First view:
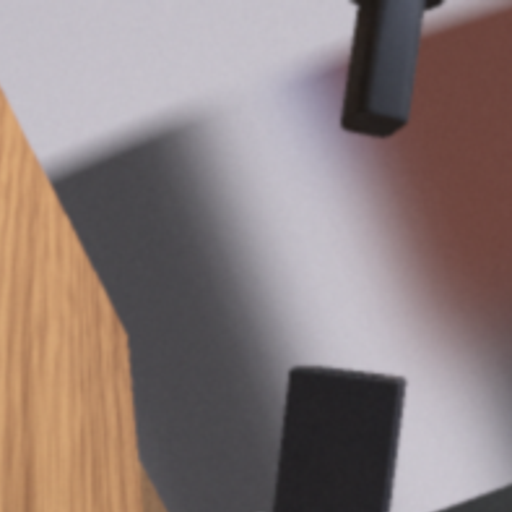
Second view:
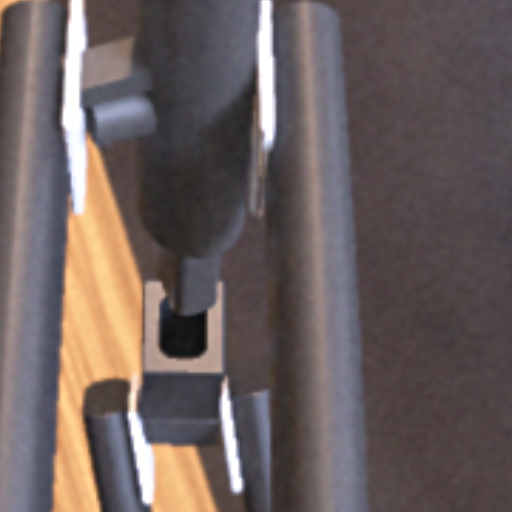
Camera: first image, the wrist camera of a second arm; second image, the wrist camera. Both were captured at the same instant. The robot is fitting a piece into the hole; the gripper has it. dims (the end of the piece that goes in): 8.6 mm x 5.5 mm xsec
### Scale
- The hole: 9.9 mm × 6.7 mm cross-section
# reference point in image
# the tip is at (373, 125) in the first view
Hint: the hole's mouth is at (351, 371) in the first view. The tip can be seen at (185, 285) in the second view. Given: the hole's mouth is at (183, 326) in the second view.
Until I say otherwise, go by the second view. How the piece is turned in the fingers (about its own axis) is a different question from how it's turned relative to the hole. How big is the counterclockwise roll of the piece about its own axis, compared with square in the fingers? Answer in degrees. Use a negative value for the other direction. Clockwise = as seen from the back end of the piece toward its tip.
21.0
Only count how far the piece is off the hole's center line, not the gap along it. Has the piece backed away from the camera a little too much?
No
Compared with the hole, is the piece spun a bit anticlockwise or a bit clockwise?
anticlockwise
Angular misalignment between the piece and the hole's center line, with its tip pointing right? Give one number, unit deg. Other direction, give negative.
-0.2
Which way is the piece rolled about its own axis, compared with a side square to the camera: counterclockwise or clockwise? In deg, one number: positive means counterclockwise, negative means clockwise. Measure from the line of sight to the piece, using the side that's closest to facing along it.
23.0
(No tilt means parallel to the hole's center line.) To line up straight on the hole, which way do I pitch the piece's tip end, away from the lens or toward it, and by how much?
Away from the lens, 7.2°
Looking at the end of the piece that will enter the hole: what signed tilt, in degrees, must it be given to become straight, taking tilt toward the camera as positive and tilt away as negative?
-7.2°
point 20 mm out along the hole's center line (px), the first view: (373, 186)
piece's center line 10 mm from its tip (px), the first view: (386, 35)
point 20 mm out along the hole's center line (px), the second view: (186, 256)
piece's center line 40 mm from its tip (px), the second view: (196, 48)
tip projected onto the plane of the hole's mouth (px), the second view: (181, 372)
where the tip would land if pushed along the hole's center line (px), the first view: (343, 372)
